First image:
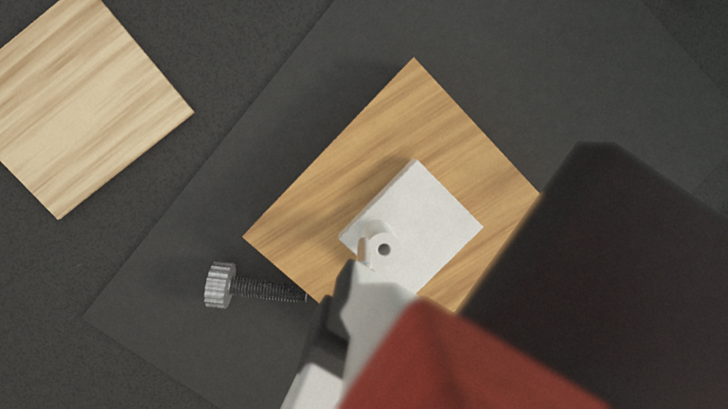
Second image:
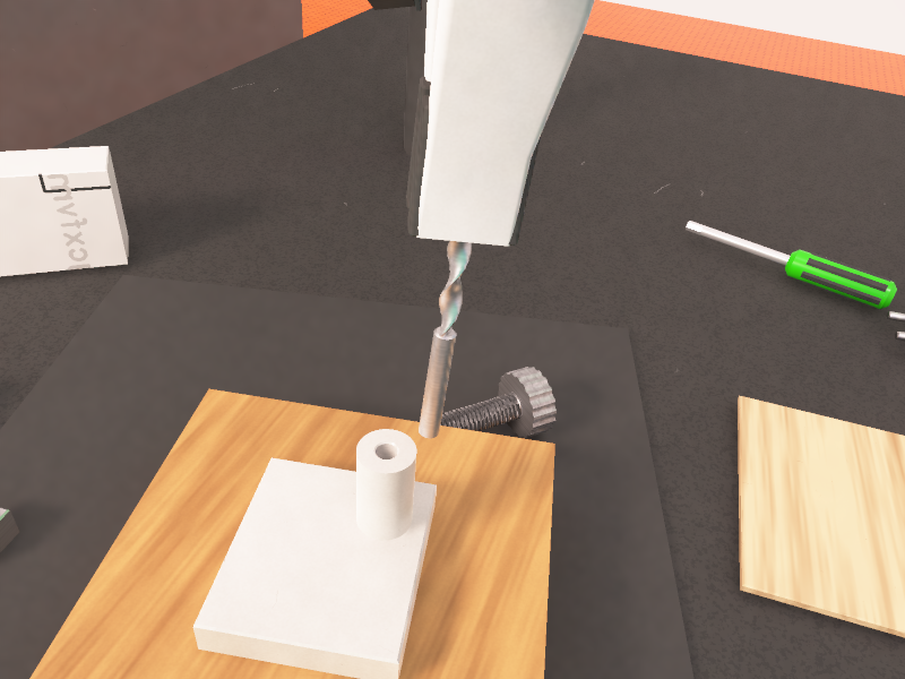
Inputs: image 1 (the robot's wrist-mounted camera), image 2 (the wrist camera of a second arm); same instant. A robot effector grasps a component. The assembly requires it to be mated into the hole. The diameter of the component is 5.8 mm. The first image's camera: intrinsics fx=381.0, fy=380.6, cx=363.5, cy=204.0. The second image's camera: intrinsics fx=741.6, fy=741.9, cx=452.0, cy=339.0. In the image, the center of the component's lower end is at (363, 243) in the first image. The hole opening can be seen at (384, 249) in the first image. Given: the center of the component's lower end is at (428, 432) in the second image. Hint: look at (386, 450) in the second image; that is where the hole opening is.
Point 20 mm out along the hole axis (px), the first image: (390, 263)
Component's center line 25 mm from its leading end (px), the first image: (363, 260)
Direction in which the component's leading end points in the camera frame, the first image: [0.00, -0.18, 0.98]
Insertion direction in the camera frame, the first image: [-0.08, -0.18, 0.98]
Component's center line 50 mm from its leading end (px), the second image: (453, 280)
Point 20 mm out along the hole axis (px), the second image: (388, 398)
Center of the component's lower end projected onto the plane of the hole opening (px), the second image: (427, 448)
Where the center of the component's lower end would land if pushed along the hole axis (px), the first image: (362, 239)
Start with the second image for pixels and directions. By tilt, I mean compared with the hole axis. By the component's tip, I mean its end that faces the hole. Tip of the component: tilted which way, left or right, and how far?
4° to the left
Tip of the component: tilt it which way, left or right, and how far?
4° to the right
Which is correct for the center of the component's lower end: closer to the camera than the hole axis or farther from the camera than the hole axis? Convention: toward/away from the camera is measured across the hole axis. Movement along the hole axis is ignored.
Farther
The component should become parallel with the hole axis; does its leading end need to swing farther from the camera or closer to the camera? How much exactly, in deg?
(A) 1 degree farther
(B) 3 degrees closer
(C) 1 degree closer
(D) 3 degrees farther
D
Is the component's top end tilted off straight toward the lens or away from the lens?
Away from the lens, 3 degrees.
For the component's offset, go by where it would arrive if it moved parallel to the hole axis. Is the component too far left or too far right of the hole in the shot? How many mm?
Right, 12 mm
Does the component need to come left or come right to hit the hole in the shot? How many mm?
Left, 12 mm
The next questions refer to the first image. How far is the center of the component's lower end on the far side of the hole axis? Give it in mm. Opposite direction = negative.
-9
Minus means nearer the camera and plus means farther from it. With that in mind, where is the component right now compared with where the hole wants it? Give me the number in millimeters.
-9 mm
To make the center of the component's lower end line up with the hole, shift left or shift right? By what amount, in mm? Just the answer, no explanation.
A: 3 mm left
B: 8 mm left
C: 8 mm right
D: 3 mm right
C
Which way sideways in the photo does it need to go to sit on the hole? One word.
right
